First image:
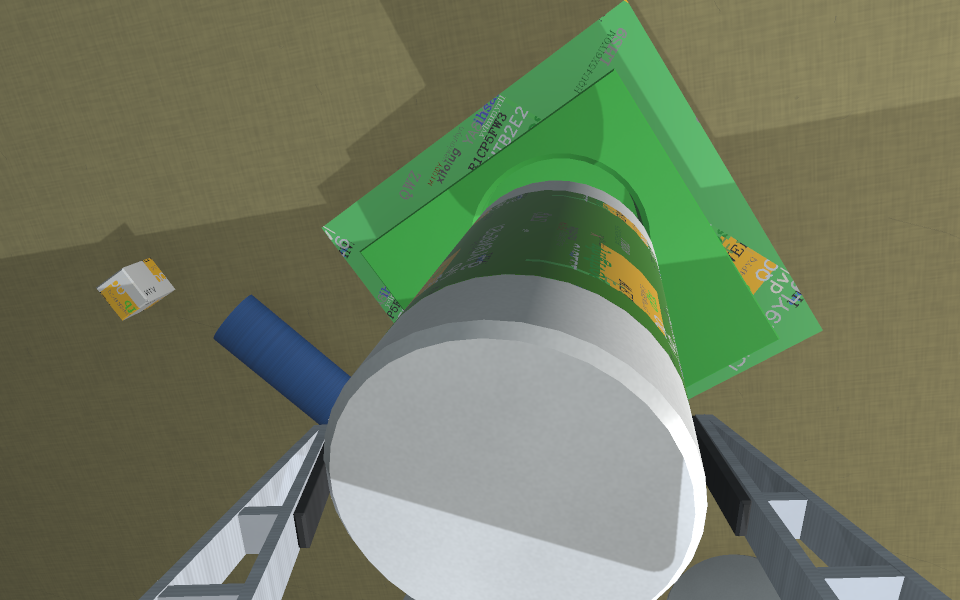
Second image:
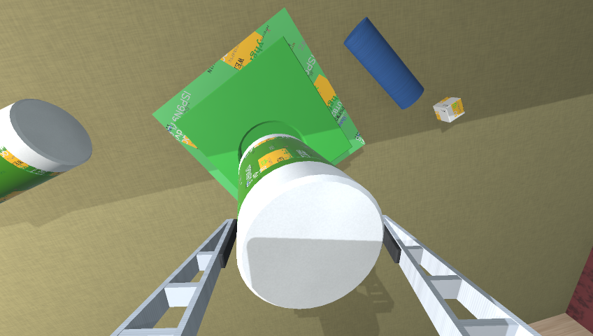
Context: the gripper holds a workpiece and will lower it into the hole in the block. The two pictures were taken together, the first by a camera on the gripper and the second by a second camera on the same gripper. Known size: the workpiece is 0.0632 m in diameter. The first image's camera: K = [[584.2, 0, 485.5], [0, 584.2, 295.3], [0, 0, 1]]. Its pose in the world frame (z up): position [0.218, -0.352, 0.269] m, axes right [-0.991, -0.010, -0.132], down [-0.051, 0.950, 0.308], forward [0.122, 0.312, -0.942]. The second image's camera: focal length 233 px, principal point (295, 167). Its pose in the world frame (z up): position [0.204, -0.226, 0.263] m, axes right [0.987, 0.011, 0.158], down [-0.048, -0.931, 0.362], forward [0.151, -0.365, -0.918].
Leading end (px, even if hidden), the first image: (556, 276)
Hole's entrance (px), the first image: (558, 244)
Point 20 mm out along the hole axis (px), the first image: (557, 257)
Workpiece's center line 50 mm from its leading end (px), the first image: (539, 346)
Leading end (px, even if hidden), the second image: (277, 171)
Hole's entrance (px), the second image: (274, 155)
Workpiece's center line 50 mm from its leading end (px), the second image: (289, 195)
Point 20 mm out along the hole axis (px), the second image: (275, 162)
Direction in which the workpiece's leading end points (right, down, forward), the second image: [-0.22, -0.29, 0.93]
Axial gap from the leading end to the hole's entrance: 0.0425 m
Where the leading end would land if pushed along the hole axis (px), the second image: (274, 155)
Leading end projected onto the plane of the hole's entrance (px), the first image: (558, 246)
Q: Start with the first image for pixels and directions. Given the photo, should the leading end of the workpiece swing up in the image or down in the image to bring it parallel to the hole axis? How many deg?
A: Down, 4°
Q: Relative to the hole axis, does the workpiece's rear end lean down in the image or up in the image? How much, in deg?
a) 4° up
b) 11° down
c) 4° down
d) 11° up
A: c
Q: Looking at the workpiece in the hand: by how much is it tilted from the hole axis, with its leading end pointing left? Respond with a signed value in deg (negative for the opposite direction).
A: -4
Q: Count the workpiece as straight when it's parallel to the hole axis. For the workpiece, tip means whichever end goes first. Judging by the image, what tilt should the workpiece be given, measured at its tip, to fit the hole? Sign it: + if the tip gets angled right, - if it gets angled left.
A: -4°
